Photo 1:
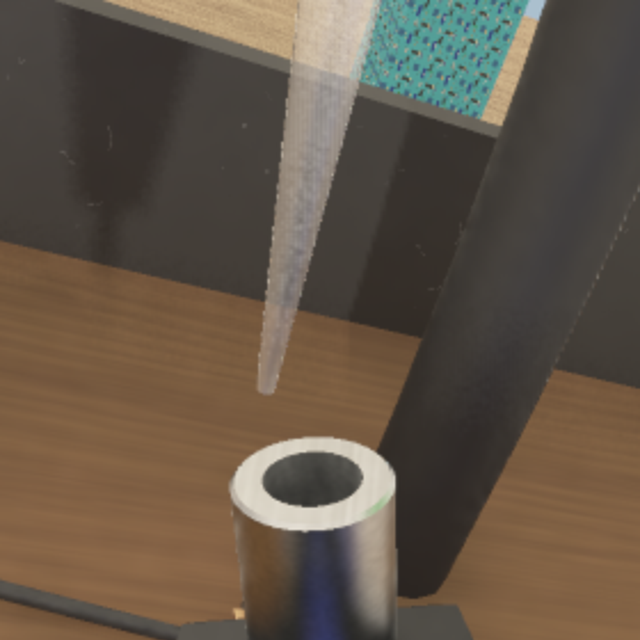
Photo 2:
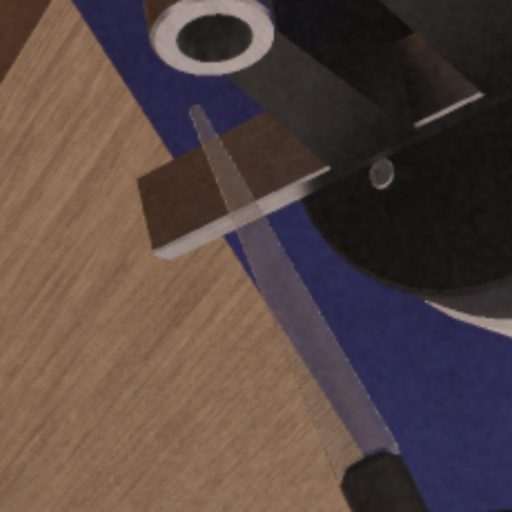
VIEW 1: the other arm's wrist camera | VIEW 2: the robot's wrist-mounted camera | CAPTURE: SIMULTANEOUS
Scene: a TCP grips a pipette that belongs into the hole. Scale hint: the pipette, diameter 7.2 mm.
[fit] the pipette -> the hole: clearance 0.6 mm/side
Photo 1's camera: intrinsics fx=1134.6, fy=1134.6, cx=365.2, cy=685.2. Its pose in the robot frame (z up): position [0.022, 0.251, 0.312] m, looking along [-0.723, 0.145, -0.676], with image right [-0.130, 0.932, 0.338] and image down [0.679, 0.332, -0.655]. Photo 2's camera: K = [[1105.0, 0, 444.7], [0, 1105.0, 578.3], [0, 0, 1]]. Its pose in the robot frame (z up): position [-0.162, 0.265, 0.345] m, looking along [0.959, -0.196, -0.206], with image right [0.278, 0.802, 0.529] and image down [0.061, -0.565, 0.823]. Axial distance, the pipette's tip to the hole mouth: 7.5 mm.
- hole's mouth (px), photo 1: x=312, y=478
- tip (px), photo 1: x=265, y=389
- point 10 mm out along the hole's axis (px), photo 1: x=305, y=366
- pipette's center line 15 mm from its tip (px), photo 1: x=300, y=203
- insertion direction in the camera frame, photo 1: [0.02, 0.73, 0.68]
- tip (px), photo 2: x=194, y=109
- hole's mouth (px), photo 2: x=215, y=39
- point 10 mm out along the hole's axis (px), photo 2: x=231, y=123
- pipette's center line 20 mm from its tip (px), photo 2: x=269, y=263
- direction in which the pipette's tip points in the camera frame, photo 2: [-0.43, -0.88, 0.17]
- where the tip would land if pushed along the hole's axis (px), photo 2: x=182, y=46
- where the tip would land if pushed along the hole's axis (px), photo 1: x=272, y=470
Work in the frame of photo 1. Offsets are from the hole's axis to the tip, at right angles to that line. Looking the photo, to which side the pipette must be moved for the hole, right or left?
Right
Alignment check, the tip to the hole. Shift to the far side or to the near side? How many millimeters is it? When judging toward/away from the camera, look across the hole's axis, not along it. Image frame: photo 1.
2 mm to the near side
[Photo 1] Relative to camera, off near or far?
Far
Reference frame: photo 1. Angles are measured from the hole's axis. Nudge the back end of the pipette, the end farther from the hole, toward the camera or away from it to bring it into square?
Away from it
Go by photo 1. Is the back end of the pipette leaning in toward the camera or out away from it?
toward
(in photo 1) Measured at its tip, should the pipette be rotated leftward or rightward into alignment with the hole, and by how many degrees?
Rightward, 14°
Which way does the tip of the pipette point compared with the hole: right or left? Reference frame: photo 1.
Left
